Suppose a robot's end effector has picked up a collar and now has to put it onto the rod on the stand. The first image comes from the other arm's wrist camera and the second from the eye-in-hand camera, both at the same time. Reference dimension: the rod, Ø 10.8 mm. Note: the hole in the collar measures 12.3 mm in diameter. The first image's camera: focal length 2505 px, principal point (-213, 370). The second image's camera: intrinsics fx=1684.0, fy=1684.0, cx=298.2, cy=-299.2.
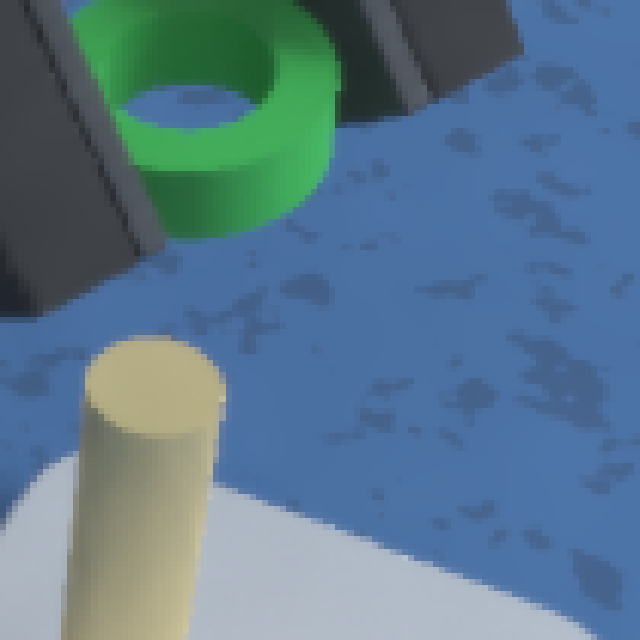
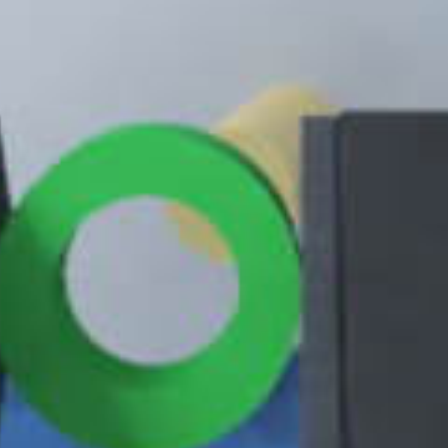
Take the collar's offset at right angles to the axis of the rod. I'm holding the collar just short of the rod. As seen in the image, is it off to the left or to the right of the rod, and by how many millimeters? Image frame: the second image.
To the left, 1.9 mm
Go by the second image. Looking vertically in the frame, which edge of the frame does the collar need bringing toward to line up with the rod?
The top edge
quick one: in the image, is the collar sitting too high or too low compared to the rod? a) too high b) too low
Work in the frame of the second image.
b
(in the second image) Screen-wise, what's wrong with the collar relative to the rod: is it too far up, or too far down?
It's too far down on the screen.
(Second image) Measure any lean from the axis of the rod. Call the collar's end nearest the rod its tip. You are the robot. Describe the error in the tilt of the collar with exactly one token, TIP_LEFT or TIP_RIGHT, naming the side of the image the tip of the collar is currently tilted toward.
TIP_LEFT
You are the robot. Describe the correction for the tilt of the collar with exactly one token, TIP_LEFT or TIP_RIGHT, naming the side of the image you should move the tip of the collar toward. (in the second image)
TIP_RIGHT
